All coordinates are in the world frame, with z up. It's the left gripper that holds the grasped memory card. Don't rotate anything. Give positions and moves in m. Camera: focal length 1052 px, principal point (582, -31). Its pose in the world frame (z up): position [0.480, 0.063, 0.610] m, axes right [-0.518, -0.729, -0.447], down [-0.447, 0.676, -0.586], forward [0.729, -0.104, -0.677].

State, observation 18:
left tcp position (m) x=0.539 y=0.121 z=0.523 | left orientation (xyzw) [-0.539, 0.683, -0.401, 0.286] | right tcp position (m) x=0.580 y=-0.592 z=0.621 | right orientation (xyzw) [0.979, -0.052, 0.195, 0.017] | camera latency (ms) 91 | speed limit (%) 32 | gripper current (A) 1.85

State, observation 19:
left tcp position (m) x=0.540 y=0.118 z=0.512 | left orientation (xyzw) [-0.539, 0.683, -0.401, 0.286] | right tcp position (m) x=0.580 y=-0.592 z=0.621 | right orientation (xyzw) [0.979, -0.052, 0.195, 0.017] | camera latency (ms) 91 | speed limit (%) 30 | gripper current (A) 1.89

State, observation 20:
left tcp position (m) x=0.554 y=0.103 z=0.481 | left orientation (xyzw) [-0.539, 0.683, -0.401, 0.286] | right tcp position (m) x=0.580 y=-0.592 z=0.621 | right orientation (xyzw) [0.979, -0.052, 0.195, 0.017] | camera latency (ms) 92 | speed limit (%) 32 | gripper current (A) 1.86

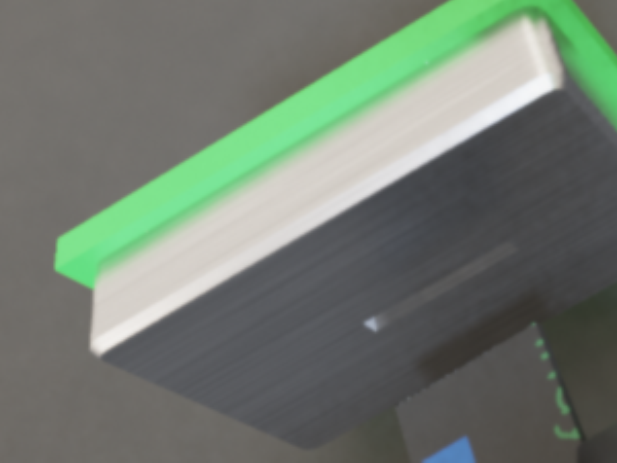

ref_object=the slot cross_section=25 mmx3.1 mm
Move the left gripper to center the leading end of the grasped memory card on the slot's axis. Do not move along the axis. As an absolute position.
x=0.554 y=0.103 z=0.485

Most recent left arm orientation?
[-0.539, 0.683, -0.401, 0.286]
